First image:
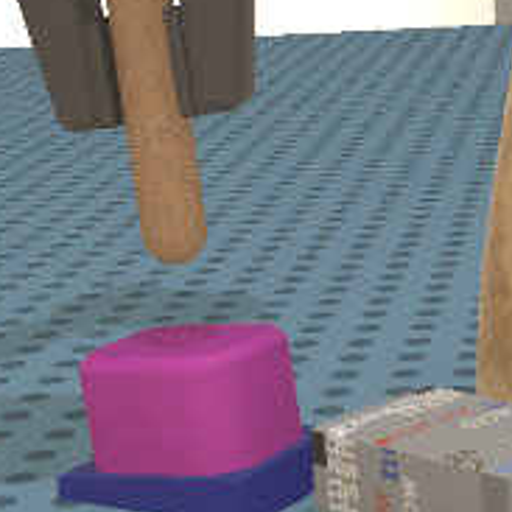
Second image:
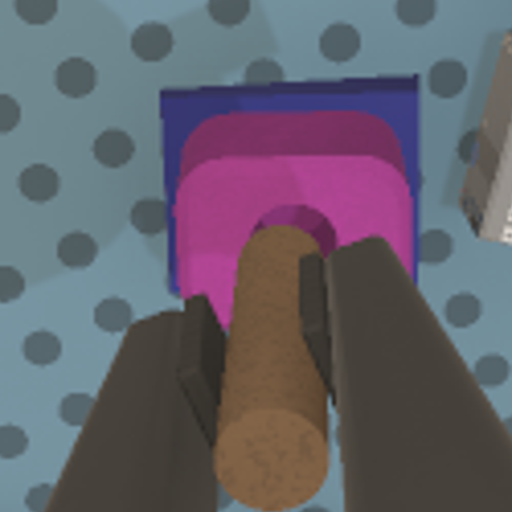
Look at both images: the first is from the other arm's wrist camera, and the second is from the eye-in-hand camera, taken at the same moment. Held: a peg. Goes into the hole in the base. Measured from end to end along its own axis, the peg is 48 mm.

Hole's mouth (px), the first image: (183, 338)
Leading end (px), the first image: (179, 263)
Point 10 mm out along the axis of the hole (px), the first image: (172, 273)
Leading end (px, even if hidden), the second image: (282, 253)
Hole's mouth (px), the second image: (293, 244)
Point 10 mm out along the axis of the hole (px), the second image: (294, 280)
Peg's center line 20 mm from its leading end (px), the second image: (278, 325)
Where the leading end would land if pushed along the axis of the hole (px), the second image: (281, 215)
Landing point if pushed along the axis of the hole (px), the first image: (190, 332)
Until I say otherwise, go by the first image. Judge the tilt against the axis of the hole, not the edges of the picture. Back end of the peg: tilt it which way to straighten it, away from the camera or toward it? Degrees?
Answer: Toward the camera, 3°
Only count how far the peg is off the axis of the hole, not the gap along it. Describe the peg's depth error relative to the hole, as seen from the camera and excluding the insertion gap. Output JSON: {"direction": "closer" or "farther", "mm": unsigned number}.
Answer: {"direction": "farther", "mm": 3.9}
